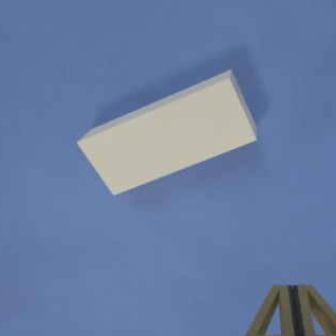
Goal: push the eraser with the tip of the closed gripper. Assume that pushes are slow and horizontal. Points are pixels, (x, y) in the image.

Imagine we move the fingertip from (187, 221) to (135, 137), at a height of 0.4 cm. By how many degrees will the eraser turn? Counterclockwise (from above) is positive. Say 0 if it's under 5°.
-31
